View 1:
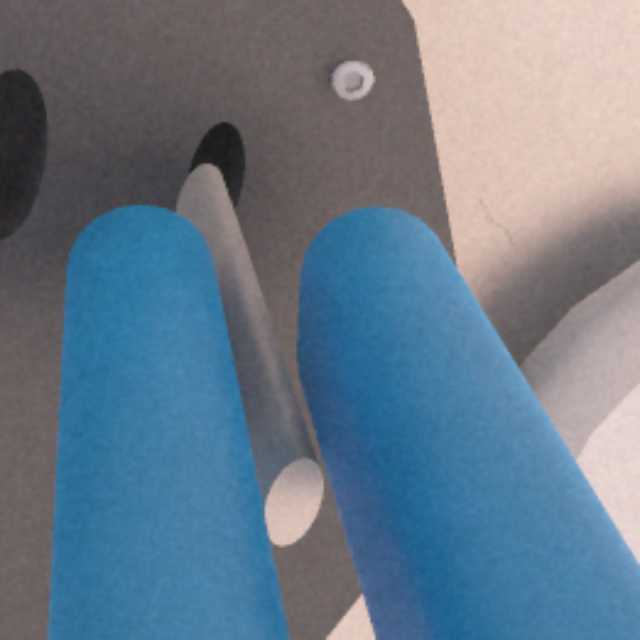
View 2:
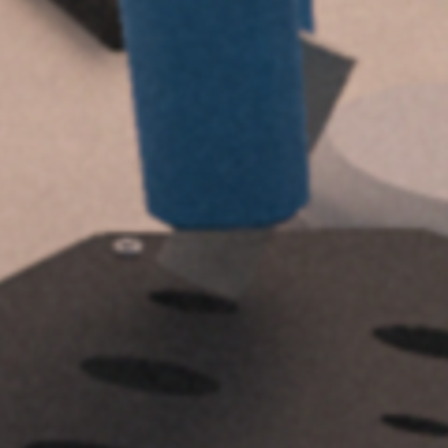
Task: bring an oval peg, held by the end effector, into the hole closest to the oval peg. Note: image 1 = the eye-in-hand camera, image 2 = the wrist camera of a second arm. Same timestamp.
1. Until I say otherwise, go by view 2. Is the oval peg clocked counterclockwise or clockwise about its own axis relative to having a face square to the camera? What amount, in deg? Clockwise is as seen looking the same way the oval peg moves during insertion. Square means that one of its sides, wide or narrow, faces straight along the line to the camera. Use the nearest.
Counterclockwise, 4°
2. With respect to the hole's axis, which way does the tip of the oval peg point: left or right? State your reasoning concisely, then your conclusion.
Tip at (199, 279)
30 mm back along its center line: (299, 69)
If it were straight, that would be at (211, 58)
The difference has a component of 88.9 px right
At about 8.27 px/mm, that's 88.9 / 8.27 = 10.7 mm
Its tail end leans asin(10.7 / 30) = 21° that way, so its tip points left
Final answer: Left
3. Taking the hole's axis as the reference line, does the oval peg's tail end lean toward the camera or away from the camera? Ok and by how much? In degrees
Away, 7°
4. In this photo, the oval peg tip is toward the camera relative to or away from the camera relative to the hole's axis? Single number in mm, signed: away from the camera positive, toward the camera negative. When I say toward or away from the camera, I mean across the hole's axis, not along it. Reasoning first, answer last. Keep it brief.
View 2: tip at (199, 279), hole at (193, 301)
View 1: tip at (200, 210), hole at (214, 182)
Let g be the gap along the axis, d the offset away from view 2's camera, and s the offset to the right in view 2
s ≈ 0.7 mm
In view 2 it looks 3.0 mm out along the axis: 0.88 g + 0.47 d = 3.0
In view 1 it looks -1.9 mm across the axis (right is positive): 0.99 d - 0.15 s = -1.9
Solving: g = 4.4 mm, d = -1.8 mm
Final answer: -1.8
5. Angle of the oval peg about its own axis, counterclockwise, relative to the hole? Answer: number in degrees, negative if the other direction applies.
8
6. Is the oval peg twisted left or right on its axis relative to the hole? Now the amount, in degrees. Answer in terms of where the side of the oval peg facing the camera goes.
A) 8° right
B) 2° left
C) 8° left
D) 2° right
A
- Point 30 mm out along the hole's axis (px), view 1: (250, 331)
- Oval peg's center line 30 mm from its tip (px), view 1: (280, 463)
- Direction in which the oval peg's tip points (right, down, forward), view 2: [-0.38, 0.84, 0.38]
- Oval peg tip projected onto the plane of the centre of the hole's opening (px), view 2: (198, 308)
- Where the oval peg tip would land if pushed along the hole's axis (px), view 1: (196, 191)
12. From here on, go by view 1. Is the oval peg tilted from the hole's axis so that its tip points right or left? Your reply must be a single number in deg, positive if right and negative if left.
-4
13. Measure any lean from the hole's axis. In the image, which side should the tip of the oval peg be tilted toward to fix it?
Right
